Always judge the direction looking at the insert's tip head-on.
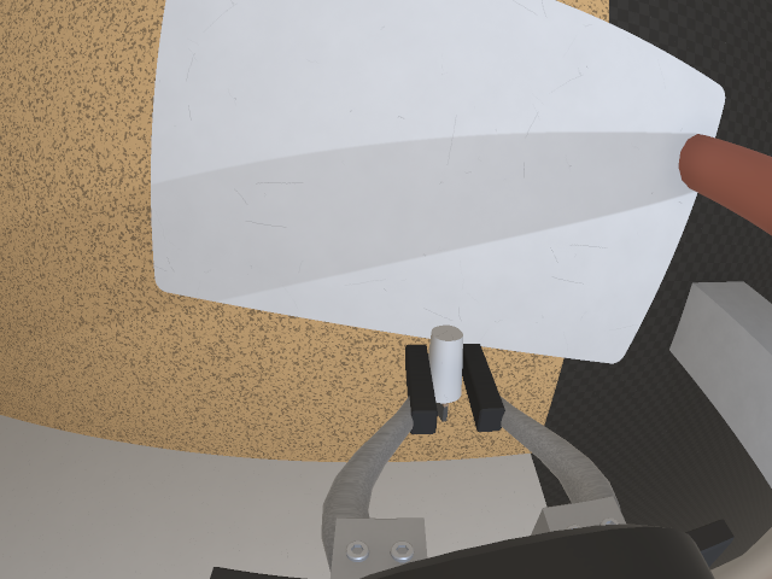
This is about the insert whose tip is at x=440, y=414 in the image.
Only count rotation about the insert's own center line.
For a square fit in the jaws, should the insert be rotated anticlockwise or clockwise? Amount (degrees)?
Anticlockwise, 17°
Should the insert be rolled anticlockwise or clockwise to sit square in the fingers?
Anticlockwise
